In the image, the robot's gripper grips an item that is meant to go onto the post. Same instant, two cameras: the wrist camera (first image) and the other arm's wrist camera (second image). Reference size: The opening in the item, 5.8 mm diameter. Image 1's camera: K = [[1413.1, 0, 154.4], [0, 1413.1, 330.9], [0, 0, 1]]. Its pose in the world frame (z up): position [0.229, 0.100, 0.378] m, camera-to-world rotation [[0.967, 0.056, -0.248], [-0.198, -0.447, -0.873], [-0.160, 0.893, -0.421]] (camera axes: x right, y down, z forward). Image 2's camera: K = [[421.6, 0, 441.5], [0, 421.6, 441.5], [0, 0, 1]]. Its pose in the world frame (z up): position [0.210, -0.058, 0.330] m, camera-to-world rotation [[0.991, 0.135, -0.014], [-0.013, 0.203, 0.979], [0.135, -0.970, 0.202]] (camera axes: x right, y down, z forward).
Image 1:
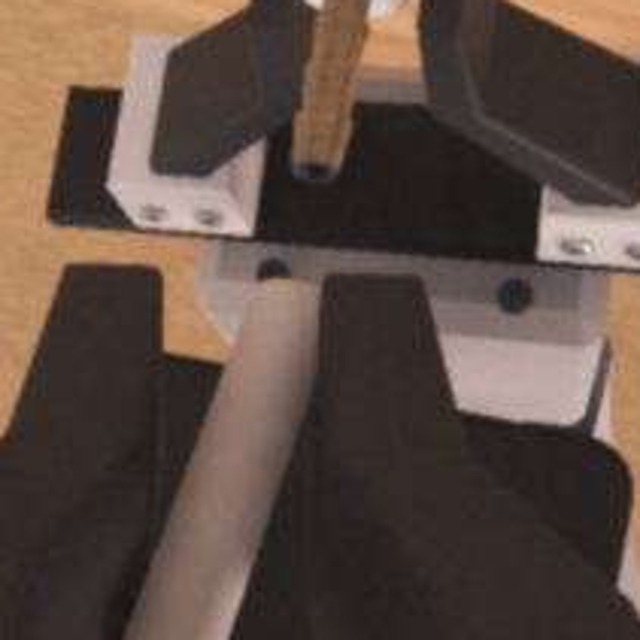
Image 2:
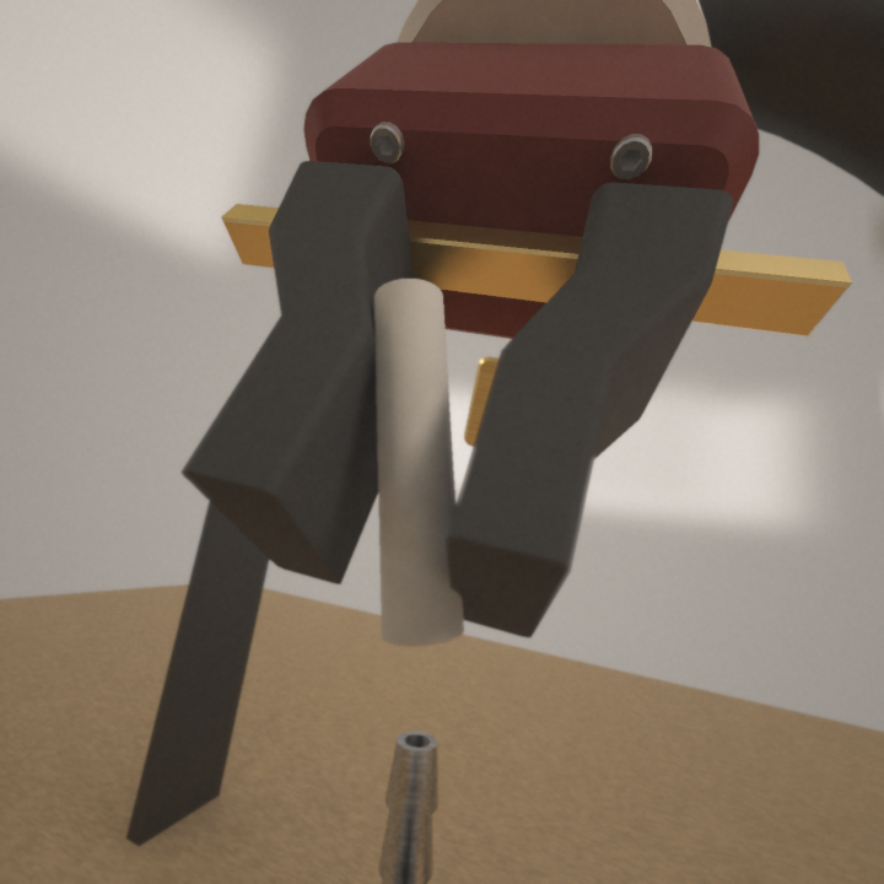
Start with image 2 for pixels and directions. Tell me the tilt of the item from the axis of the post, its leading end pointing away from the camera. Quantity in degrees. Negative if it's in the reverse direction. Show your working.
If it were straight, the item would be seen about 77° from end-on
It's seen about 78° from end-on
Its tail end leans 78 - 77 = 1° further from the camera, so its leading end points nearer to the camera
Answer: -1

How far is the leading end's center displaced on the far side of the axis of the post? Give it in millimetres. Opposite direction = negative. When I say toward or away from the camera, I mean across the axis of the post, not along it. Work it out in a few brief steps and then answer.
Image 2: leading end at [423, 636], post at [417, 740]
Image 1: leading end at [297, 301], post at [314, 171]
Let g be the gap along the axis, d the offset away from image 2's camera, and s the offset to the right in image 2
s ≈ -0.3 mm
In image 2 it looks 8.3 mm out along the axis: 0.92 g + 0.4 d = 8.3
In image 1 it looks 11.8 mm out along the axis: 0.85 g - 0.52 d - 0.11 s = 11.8
Solving: g = 11.0 mm, d = -4.6 mm
Answer: -4.6

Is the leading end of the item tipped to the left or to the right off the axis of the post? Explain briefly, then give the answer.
Leading end at [423, 636]
30 mm back along its center line: [411, 350]
If it were straight, that would be at [449, 349]
The difference has a component of 38.3 px to the left
At about 8.9 px/mm, that's 38.3 / 8.9 = 4.3 mm
Its tail end leans asin(4.3 / 30) = 8° that way, so its leading end points to the right
Answer: right

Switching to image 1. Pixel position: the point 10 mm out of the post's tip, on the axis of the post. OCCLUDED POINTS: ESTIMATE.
[296, 266]

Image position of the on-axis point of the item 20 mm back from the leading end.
[225, 499]

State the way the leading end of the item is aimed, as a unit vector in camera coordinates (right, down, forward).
[0.34, -0.86, 0.39]

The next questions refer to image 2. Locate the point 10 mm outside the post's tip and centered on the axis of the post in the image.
[426, 636]

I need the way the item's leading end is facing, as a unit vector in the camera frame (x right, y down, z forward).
[0.06, 0.97, -0.22]

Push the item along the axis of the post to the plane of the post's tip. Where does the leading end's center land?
[411, 765]

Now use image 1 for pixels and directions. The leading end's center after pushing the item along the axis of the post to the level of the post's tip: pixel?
[316, 198]

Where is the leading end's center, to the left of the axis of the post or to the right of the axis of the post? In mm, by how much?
0.6 mm right

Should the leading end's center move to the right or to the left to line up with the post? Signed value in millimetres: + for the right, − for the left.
-0.6

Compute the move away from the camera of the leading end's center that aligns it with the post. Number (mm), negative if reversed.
-4.6

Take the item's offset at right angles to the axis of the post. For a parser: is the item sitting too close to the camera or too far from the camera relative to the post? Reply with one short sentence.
It is too far from the camera.
